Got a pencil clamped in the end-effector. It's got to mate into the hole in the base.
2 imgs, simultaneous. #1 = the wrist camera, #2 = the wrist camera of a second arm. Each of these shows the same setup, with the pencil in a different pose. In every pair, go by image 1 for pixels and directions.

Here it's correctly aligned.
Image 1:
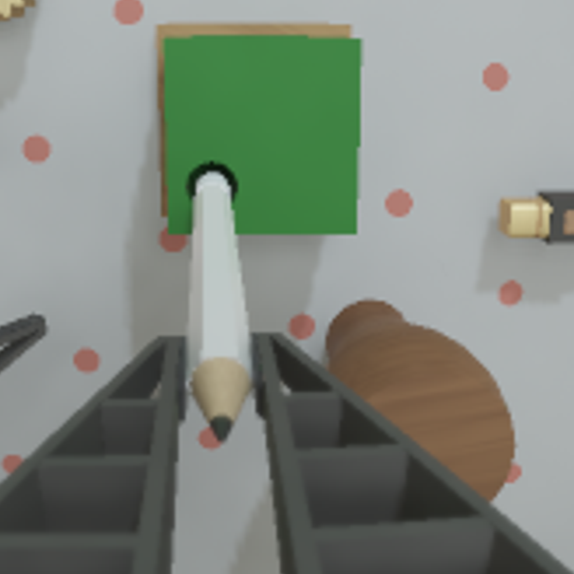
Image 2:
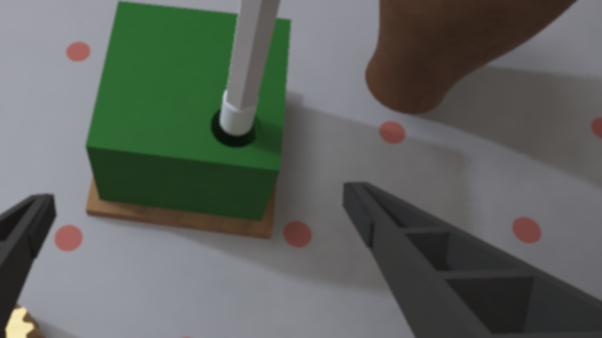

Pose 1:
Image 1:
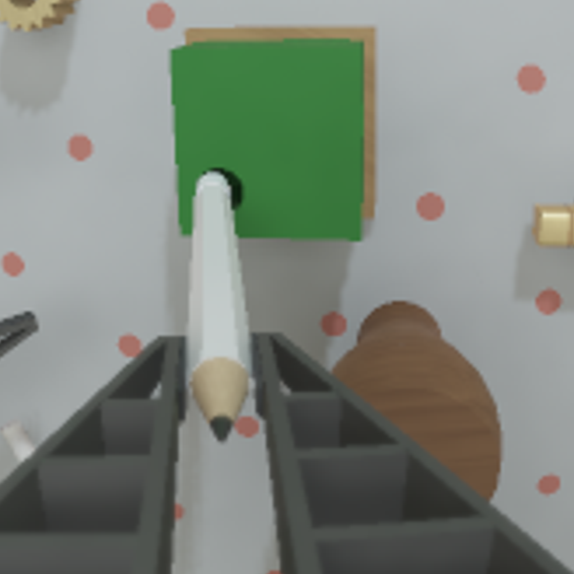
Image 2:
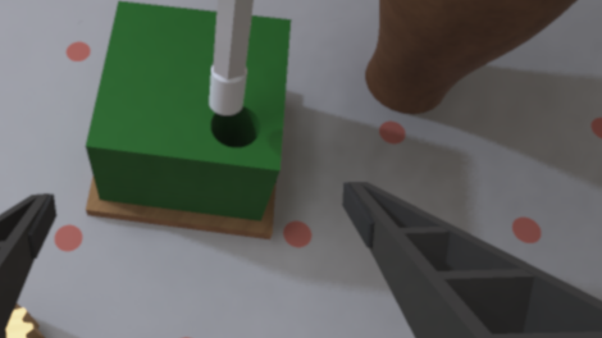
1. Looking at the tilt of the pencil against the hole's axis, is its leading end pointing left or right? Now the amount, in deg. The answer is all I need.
left, 11 deg
